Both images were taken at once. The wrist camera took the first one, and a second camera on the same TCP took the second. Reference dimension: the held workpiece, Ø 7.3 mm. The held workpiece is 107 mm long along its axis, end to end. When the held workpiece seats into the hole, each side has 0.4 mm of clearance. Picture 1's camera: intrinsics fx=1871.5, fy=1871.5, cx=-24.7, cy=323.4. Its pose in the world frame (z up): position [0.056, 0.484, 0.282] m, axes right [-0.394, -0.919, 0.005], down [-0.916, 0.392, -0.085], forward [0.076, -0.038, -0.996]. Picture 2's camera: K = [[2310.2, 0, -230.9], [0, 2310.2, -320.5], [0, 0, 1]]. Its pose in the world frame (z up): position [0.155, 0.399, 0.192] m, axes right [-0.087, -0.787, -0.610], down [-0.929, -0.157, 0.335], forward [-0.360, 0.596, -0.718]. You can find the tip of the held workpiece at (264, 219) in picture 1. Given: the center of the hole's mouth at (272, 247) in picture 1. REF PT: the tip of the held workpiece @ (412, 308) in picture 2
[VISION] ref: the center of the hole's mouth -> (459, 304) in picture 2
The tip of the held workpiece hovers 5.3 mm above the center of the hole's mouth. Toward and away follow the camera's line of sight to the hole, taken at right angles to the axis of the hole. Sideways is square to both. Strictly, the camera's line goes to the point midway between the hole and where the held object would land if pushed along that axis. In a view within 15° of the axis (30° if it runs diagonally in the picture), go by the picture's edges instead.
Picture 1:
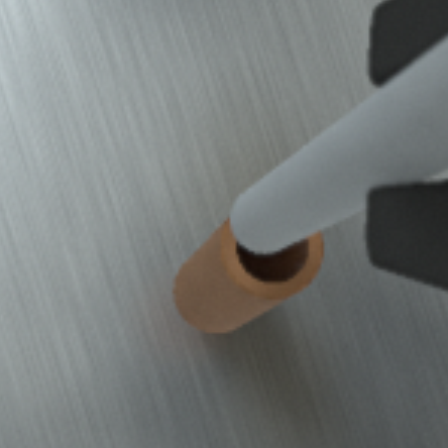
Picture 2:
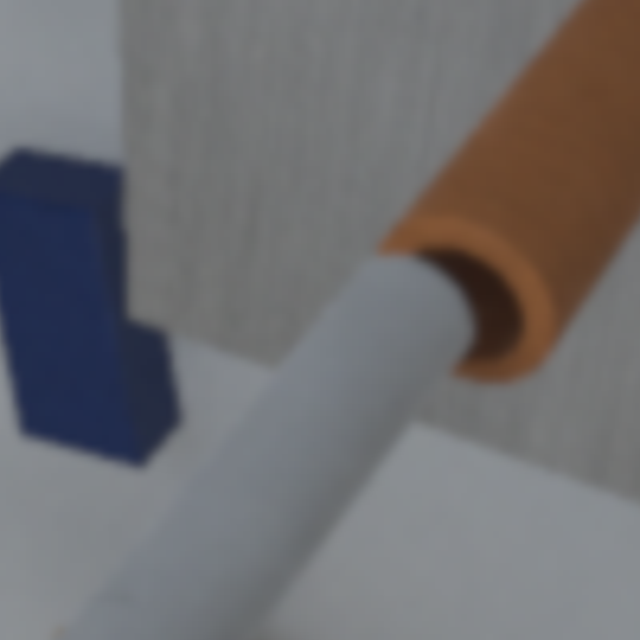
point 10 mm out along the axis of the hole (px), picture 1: (288, 235)
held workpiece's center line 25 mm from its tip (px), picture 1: (305, 194)
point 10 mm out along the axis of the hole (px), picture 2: (390, 396)
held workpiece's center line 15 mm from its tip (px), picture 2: (292, 464)
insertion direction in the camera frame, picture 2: [0.61, -0.34, 0.72]
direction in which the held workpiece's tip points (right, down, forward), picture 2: [0.62, -0.37, 0.69]
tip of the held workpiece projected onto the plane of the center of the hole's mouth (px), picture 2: (449, 261)
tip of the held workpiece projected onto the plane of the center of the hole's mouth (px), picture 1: (256, 226)
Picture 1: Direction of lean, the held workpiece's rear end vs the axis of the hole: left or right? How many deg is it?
0°
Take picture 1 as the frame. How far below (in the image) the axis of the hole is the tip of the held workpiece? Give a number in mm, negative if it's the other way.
-2.3
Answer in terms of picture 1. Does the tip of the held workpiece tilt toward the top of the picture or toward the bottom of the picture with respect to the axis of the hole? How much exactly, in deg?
3° up
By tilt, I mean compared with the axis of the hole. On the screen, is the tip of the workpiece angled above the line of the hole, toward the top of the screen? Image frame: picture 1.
Yes
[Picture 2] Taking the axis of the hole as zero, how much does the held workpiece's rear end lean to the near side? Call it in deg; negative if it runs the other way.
-3
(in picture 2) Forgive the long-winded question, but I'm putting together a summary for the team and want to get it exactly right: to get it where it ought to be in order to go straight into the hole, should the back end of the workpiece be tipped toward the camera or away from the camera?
Toward
